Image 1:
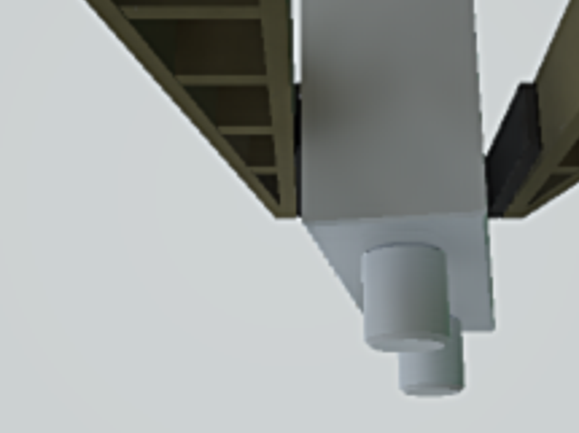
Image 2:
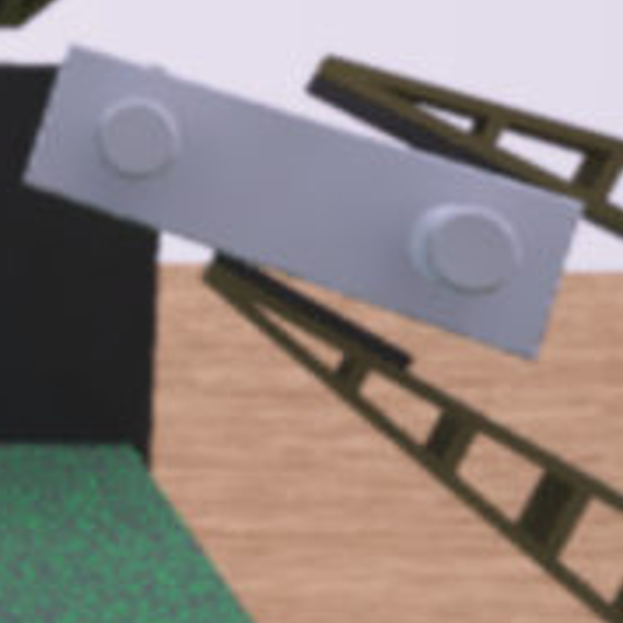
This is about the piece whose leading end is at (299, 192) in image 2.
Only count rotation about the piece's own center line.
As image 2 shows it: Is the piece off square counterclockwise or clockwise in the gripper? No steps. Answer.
Counterclockwise
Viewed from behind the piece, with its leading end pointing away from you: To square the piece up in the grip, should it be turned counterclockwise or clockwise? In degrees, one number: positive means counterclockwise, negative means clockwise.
10.7
